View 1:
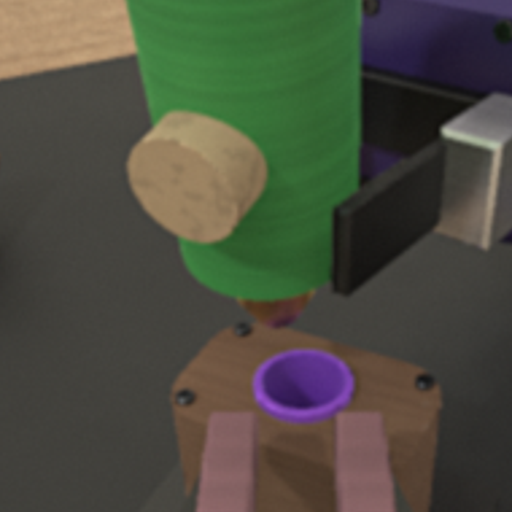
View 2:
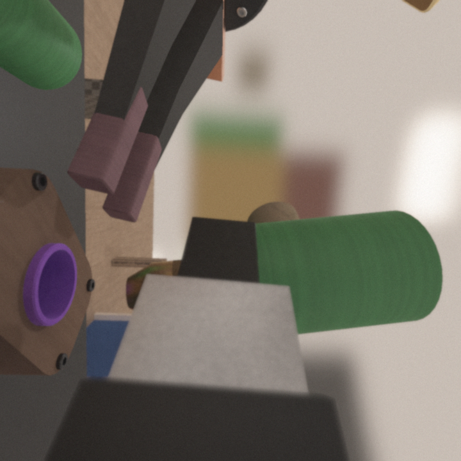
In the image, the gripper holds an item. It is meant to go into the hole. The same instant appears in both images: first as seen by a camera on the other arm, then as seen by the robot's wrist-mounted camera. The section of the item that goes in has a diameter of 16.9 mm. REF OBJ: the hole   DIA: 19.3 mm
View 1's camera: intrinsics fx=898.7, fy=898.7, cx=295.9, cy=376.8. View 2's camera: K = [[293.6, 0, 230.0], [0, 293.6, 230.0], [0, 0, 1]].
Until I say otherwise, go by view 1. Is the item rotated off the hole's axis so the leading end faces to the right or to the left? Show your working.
Leading end at [277, 312]
50 mm back along its center line: [256, 110]
If it were straight, that would be at [267, 89]
The difference has a component of 11.1 px to the left
At about 5.66 px/mm, that's 11.1 / 5.66 = 2.0 mm
Its rear end leans asin(2.0 / 50) = 2° that way, so its leading end points to the right
So: Right

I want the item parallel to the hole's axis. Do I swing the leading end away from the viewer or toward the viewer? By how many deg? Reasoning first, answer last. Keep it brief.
If it were straight, the item would be seen about 53° from end-on
It's seen about 45° from end-on
Its rear end leans 53 - 45 = 8° toward the viewer, so its leading end points away from the viewer
So: 8 deg toward

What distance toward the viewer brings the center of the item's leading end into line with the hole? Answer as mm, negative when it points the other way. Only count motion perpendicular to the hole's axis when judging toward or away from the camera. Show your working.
View 1: leading end at [277, 312], hole at [303, 380]
View 2: leading end at [129, 292], hole at [58, 283]
Let g be the gap along the axis, d the offset away from view 1's camera, and s the offset to the right in view 1
s ≈ -5.2 mm
In view 1 it looks 14.8 mm out along the axis: 0.75 g + 0.66 d + 0.01 s = 14.8
In view 2 it looks 1.9 mm across the axis (down is positive): 1.0 d - 0.08 s = 1.9
Solving: g = 18.5 mm, d = 1.5 mm
So: +1.5
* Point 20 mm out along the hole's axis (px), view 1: [301, 310]
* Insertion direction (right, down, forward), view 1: [0.02, 0.75, 0.66]
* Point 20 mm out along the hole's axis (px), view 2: [130, 286]
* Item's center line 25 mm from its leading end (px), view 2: [212, 284]
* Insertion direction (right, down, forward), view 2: [-1.00, -0.04, -0.05]
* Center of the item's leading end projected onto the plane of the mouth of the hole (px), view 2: [66, 290]
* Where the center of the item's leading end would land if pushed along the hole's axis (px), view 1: [280, 376]

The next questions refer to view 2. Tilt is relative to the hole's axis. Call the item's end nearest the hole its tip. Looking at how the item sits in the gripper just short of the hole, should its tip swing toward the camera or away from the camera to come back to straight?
Its tip should swing 3° away from the camera.
